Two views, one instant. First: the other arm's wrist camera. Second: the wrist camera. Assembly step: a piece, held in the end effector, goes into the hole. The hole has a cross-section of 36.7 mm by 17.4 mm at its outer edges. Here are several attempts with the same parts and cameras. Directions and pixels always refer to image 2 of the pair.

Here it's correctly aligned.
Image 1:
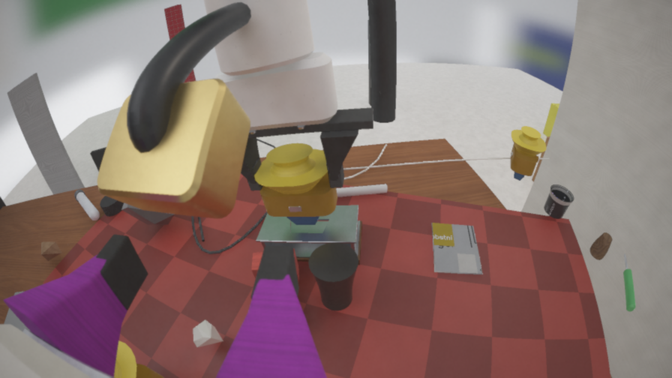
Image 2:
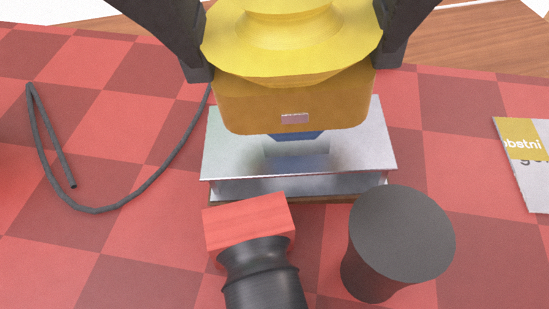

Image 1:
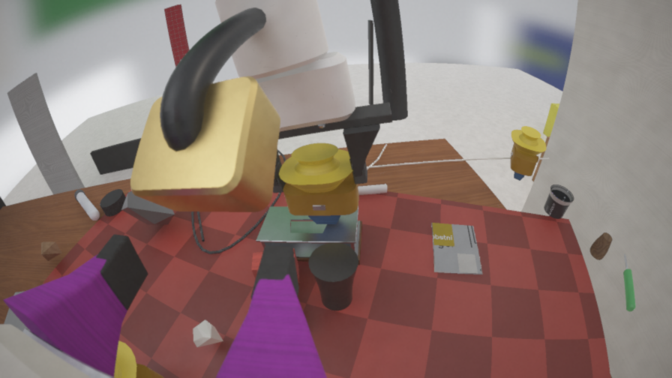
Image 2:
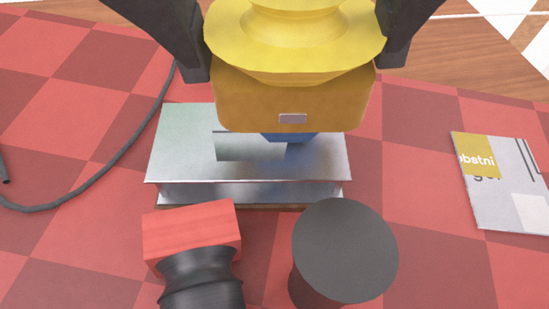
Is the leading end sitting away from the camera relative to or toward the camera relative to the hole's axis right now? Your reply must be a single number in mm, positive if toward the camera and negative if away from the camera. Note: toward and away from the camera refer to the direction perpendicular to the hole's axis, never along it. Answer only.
-4
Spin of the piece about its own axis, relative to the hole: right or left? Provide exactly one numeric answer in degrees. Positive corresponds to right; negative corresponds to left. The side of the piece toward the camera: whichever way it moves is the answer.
0
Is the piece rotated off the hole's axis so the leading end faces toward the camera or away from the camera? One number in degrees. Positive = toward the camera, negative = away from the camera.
1
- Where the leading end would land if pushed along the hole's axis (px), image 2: [288, 136]

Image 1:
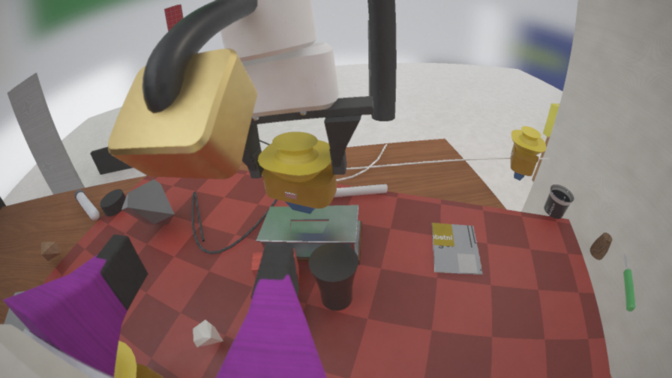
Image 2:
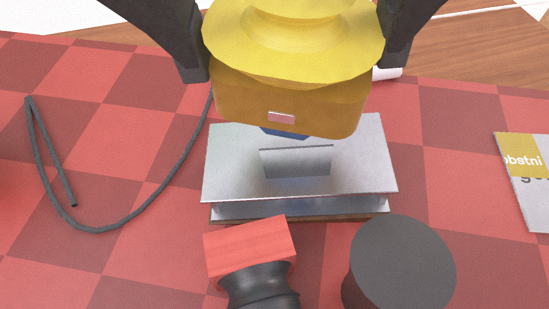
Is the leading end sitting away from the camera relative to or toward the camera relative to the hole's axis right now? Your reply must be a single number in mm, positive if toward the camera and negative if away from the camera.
-10
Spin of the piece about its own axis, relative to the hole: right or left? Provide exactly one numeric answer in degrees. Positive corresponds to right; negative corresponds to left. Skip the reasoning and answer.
-13
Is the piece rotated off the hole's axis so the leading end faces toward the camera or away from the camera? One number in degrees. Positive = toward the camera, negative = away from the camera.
-2
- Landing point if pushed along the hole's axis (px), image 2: [287, 144]

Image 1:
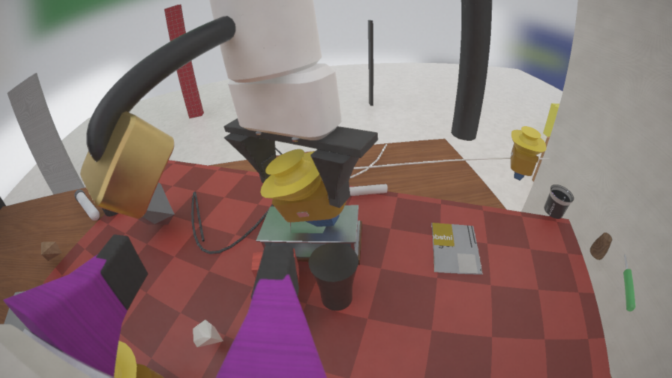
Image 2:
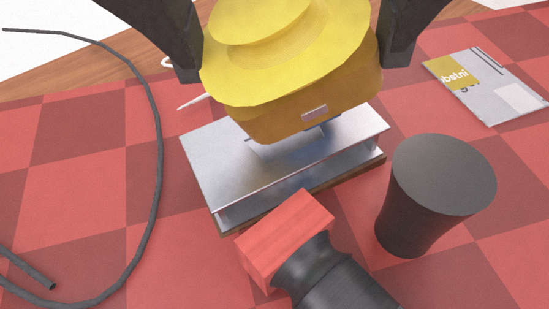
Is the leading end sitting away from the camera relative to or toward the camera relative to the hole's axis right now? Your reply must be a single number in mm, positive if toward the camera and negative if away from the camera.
-9
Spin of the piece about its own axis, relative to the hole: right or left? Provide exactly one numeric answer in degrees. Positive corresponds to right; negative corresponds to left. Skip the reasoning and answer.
-13
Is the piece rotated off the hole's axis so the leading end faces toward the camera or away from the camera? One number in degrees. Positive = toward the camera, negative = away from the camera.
-11
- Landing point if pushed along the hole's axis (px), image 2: [319, 120]

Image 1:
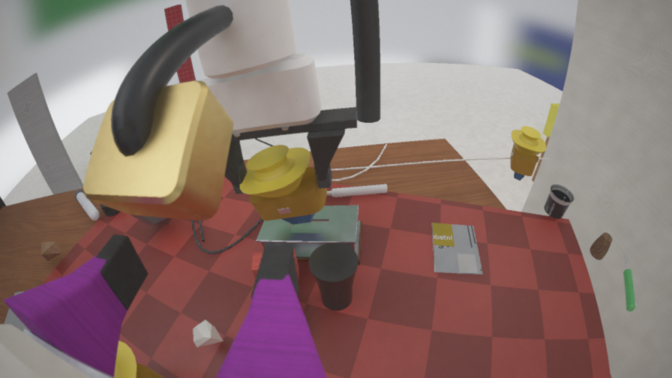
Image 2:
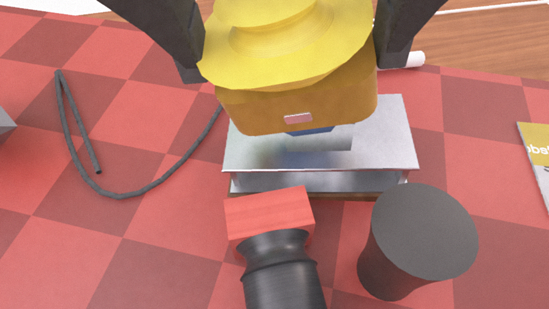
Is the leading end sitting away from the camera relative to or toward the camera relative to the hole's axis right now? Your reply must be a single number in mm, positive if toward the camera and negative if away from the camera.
0
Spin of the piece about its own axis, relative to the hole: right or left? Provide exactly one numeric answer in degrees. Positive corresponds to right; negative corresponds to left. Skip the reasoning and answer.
0
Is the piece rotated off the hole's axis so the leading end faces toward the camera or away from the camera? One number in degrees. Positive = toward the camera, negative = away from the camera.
-5
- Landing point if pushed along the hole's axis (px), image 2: [311, 136]
